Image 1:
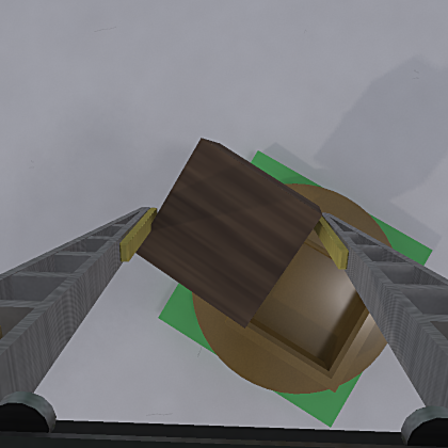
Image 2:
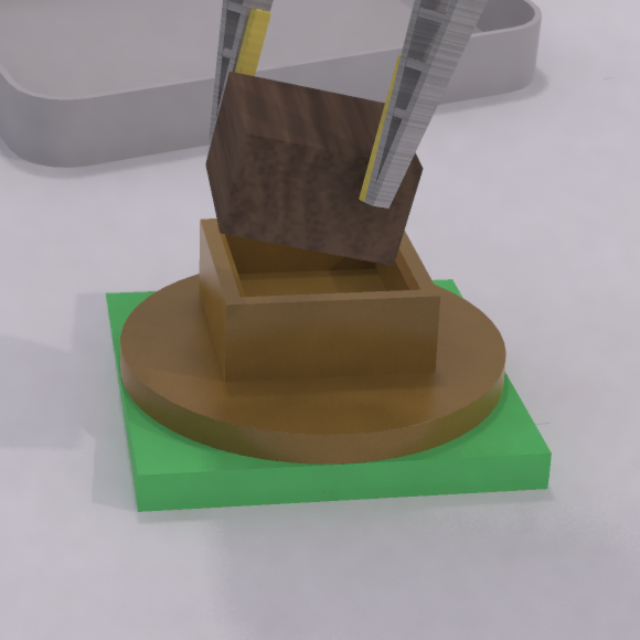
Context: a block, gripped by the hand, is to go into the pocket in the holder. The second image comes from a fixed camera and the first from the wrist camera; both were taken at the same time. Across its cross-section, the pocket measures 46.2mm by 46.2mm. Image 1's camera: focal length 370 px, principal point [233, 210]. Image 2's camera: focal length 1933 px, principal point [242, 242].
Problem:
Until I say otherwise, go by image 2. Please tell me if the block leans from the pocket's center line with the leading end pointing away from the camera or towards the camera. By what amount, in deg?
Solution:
1° towards

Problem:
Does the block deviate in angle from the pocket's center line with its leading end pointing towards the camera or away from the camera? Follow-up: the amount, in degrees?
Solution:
1° towards

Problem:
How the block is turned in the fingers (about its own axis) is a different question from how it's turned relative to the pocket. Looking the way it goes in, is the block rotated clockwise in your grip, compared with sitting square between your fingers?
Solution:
Yes

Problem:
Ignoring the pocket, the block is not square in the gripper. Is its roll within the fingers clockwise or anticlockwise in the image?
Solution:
Clockwise

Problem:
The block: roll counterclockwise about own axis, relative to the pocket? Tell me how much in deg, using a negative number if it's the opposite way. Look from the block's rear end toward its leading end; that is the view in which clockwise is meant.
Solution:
-2

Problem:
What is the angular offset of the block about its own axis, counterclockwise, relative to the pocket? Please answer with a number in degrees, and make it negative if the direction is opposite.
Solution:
-2

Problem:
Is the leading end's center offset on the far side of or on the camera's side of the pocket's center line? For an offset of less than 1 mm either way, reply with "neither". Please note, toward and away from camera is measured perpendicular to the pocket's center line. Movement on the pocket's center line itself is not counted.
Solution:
Camera's side

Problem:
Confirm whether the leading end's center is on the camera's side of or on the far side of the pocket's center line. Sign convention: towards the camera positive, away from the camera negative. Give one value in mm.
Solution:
48

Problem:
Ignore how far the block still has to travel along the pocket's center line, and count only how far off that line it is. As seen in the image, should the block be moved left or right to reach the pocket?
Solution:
Right
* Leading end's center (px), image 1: [238, 222]
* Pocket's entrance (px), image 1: [311, 302]
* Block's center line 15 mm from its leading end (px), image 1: [230, 229]
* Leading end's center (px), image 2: [296, 213]
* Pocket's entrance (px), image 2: [315, 255]
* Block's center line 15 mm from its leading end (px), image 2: [311, 160]
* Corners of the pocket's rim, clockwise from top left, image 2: [224, 226], [378, 221], [412, 286], [246, 293]
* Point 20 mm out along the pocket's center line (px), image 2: [318, 191]
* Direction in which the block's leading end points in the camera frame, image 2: [-0.24, 0.89, 0.38]
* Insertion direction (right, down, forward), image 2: [-0.02, 0.91, 0.40]
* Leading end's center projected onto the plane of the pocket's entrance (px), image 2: [292, 330]
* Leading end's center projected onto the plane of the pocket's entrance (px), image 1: [241, 225]

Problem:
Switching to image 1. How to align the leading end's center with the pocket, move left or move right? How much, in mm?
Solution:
32 mm right
